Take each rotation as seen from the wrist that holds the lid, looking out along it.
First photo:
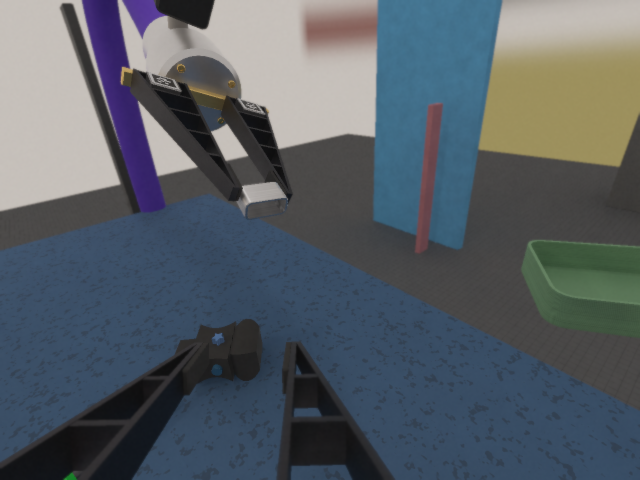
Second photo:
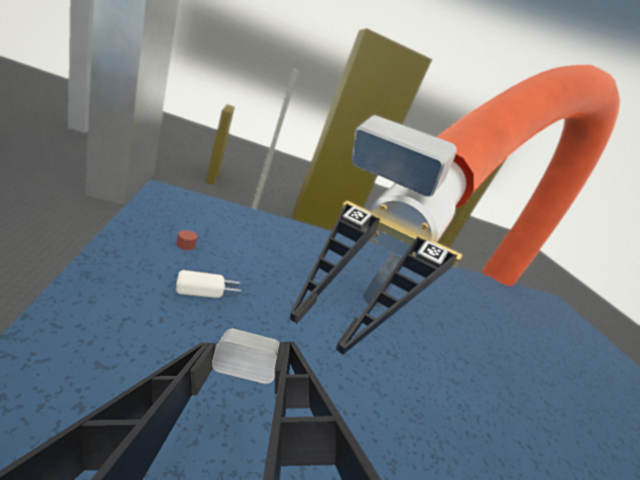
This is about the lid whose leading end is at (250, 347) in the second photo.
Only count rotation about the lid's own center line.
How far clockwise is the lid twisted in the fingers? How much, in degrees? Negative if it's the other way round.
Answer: 16
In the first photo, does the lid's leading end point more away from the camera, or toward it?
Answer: Toward
